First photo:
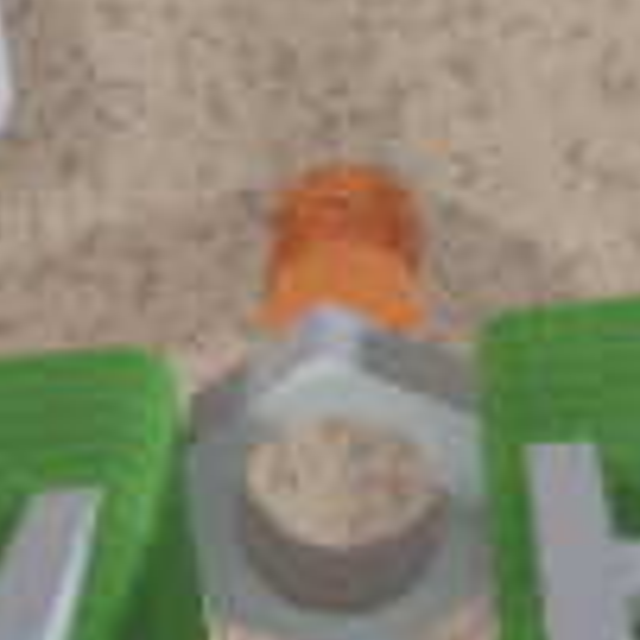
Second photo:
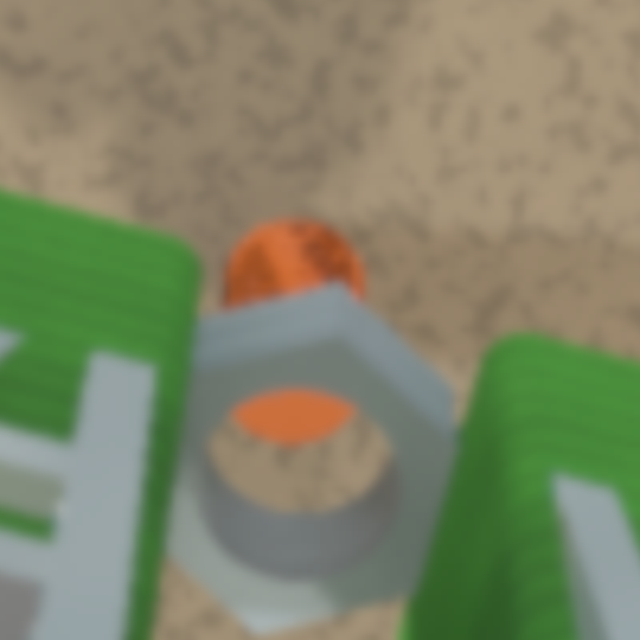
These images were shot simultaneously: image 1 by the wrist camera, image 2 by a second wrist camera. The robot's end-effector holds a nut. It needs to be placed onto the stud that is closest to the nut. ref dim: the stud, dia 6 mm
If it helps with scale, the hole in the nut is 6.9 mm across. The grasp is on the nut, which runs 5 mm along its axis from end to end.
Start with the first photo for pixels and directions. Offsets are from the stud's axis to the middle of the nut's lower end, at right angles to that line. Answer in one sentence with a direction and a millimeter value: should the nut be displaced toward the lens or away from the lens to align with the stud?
It should be displaced 2 mm toward the lens.

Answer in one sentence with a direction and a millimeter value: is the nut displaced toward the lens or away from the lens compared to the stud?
It is displaced 2 mm away from the lens.
